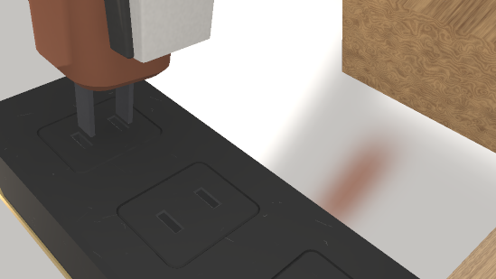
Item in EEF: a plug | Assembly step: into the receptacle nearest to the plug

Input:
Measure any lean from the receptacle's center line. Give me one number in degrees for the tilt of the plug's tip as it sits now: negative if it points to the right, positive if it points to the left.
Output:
+5°

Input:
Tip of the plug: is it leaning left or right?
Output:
Left.

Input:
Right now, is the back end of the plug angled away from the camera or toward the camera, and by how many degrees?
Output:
Away from the camera, 3 degrees

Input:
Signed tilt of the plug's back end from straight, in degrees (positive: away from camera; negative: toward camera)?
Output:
+3°

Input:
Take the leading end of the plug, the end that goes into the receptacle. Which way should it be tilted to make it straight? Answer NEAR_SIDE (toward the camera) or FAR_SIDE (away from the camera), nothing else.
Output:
FAR_SIDE

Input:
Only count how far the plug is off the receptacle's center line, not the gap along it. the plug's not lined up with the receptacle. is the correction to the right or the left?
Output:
to the left
